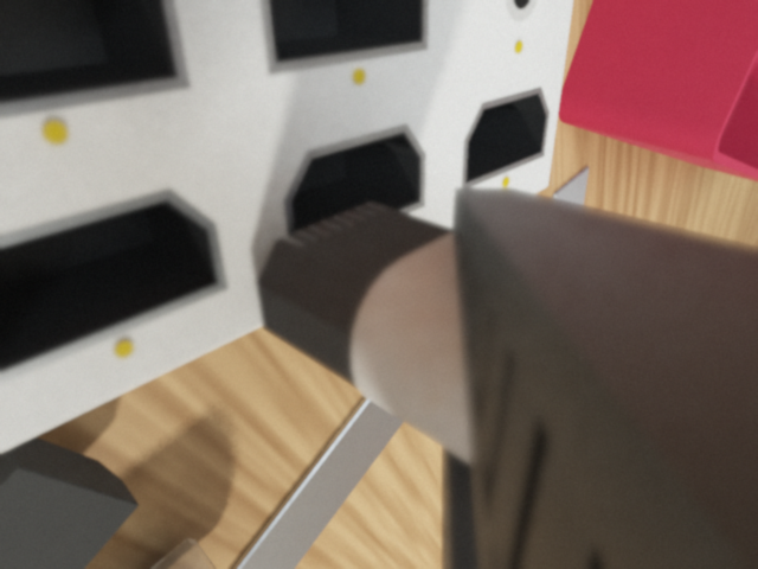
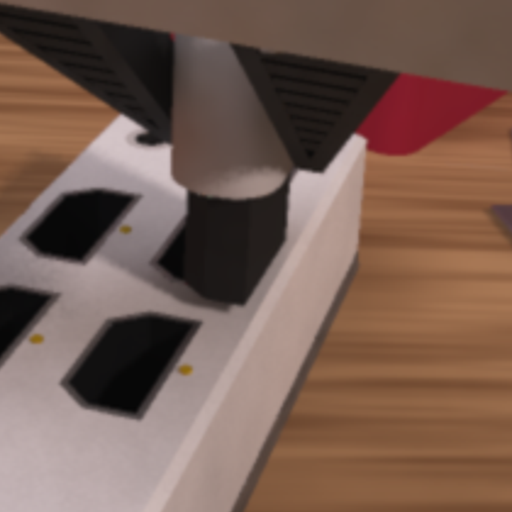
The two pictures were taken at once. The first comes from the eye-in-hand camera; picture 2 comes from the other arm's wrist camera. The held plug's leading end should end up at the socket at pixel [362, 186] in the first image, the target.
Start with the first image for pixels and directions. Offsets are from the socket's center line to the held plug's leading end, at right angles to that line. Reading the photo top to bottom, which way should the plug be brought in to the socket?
Toward the top

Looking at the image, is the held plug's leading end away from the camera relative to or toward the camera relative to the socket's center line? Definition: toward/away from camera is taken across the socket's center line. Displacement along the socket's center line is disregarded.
Toward

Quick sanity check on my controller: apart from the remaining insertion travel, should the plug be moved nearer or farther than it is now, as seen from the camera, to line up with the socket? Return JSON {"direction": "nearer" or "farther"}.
{"direction": "farther"}

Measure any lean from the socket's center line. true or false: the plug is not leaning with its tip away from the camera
true
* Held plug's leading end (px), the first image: (328,256)
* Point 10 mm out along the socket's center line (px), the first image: (417,204)
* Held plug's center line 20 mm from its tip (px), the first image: (451,311)
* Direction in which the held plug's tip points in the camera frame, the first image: [-0.73, -0.33, 0.60]
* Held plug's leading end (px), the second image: (233,266)
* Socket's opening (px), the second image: (206,245)
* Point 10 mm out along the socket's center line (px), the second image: (208,190)
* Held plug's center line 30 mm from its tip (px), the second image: (242,85)
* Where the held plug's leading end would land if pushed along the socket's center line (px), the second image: (232,277)
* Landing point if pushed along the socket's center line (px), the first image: (319,252)
